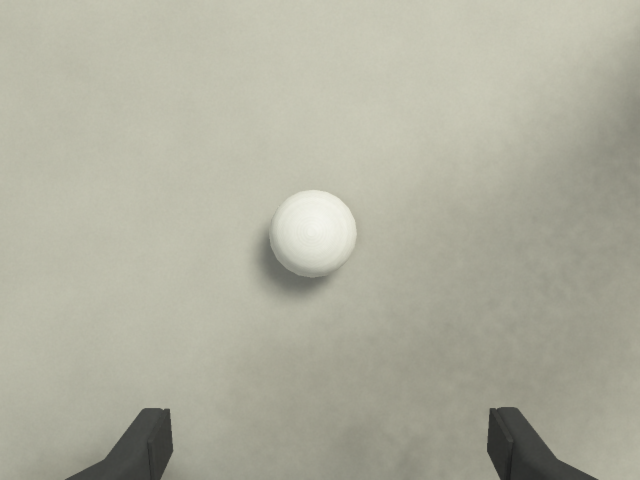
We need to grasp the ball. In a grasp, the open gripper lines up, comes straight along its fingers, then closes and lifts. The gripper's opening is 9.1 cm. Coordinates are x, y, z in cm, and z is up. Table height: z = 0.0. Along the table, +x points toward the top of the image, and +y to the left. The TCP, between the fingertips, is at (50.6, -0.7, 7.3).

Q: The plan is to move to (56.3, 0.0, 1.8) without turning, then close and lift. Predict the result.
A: It's held firmly, and lifts cleanly.

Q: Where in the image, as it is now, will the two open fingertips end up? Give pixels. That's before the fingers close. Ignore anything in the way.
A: (195, 237) and (427, 236)

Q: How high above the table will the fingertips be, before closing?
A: 1.8 cm

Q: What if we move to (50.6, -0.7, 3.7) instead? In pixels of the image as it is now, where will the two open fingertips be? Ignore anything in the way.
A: (200, 397) and (458, 396)

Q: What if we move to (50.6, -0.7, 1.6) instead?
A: (213, 383) and (444, 382)

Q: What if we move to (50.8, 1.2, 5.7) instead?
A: (128, 406) and (414, 405)

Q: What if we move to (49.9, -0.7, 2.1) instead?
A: (210, 404) and (447, 403)

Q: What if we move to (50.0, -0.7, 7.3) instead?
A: (171, 450) and (487, 450)

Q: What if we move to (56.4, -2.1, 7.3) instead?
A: (221, 227) and (535, 225)

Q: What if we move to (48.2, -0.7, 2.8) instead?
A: (206, 456) and (452, 455)
